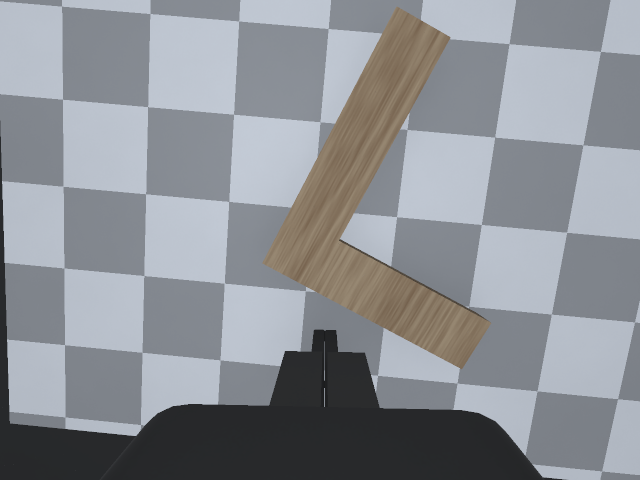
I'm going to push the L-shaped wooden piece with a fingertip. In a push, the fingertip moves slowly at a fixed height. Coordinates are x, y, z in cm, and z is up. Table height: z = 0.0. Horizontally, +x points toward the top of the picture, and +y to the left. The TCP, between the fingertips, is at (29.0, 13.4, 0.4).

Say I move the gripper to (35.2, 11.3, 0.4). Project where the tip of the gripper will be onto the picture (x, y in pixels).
(366, 229)

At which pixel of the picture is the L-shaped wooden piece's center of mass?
(370, 216)

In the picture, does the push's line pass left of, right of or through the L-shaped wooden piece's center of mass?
Through it

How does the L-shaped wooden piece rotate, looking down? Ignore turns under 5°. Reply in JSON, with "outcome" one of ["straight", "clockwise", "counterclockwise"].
{"outcome": "straight"}

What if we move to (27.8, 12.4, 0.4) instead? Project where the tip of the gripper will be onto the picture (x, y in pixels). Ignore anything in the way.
(344, 366)

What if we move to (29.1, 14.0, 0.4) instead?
(314, 343)
